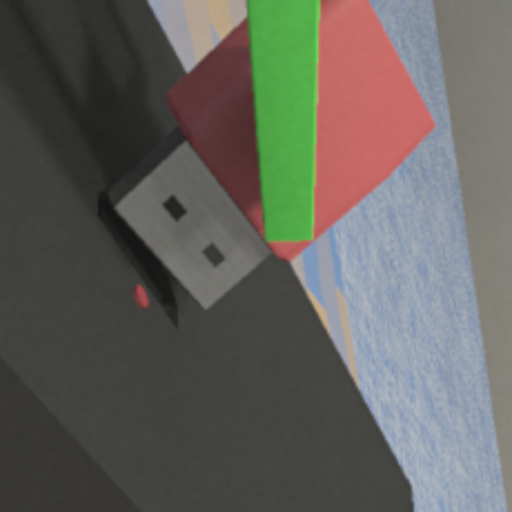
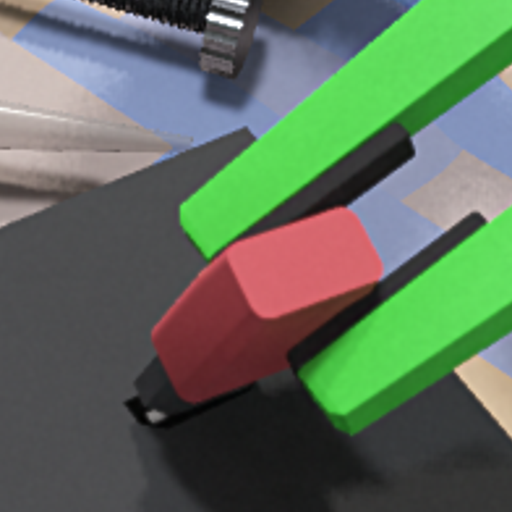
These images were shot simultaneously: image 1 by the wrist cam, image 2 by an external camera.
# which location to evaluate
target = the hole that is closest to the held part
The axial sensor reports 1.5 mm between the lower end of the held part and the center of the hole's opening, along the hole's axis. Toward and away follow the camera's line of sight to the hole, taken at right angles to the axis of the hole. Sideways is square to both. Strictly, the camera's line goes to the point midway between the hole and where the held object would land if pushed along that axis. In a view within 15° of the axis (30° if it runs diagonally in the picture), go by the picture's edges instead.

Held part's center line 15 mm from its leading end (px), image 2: (255, 318)
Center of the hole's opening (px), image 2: (196, 392)
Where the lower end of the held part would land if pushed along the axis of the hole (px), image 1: (140, 256)
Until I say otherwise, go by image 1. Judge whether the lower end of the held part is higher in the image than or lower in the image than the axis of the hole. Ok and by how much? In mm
0.0 mm
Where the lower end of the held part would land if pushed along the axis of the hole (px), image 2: (196, 392)
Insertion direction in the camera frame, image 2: [-0.10, 0.82, 0.57]
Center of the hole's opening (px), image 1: (140, 256)
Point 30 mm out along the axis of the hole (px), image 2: (224, 186)
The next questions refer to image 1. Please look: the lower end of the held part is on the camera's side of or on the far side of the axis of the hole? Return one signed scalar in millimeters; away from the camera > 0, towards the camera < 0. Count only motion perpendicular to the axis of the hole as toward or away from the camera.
+0.1
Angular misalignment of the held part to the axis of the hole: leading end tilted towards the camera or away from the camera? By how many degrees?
12 degrees towards
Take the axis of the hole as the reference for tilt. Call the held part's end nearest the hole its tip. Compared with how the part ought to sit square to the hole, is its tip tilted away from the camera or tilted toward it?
Toward it
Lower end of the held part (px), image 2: (197, 383)
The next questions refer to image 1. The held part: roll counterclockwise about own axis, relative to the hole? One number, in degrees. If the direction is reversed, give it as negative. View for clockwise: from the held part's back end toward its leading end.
-1
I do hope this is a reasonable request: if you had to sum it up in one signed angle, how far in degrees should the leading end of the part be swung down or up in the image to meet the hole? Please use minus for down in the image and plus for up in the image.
+18°
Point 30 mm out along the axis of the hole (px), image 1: (438, 135)
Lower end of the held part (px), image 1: (154, 250)
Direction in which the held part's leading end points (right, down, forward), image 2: [-0.40, 0.61, 0.69]
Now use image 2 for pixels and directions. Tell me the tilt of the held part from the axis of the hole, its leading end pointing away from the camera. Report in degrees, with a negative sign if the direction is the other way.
+11
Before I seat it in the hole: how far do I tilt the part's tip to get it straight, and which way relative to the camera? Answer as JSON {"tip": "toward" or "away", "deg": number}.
{"tip": "toward", "deg": 11}
